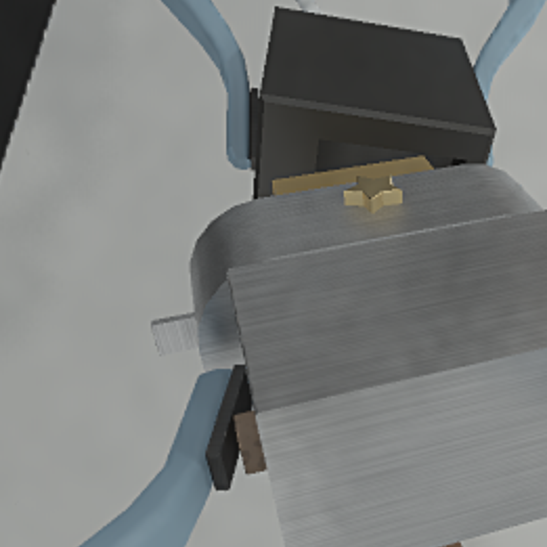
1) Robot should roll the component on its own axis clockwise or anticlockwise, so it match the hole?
clockwise
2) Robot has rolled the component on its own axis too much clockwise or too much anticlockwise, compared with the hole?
anticlockwise
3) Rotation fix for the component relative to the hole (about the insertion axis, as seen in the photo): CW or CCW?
CW
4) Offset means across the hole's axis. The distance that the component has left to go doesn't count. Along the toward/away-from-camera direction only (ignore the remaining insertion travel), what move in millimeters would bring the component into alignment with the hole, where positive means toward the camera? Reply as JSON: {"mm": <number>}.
{"mm": -5}
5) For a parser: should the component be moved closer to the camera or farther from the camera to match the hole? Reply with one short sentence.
It should be moved farther from the camera.
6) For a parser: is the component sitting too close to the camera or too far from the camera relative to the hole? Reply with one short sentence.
It is too close to the camera.
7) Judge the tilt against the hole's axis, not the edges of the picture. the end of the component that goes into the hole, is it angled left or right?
left
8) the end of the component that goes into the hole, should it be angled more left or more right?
right
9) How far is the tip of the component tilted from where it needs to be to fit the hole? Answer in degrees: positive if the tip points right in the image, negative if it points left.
-12°
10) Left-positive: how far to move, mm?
-5 mm
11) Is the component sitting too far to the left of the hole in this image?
Yes
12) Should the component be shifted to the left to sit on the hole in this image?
No
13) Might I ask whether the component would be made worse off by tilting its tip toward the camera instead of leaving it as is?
No
